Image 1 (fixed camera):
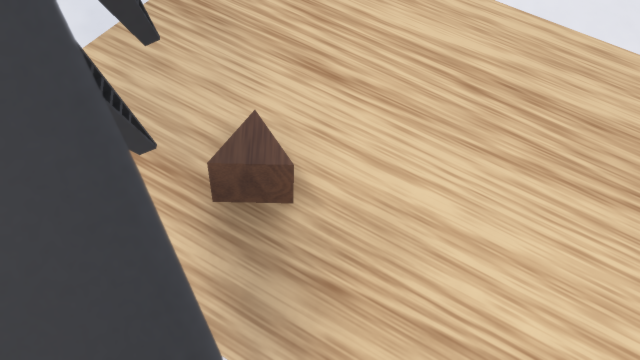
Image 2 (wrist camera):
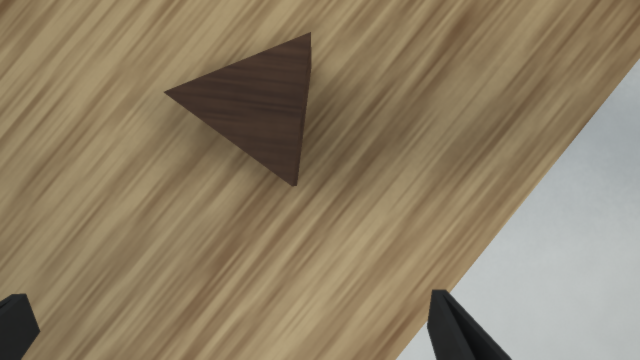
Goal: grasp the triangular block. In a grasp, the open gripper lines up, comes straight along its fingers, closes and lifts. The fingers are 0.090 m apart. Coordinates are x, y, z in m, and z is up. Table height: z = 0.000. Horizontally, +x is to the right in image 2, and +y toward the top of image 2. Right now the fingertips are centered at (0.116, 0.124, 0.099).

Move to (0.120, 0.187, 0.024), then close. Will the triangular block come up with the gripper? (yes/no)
yes

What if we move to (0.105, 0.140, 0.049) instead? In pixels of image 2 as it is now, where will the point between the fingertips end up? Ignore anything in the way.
(229, 220)

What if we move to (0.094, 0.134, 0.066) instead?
(182, 245)

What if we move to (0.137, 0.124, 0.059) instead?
(320, 272)
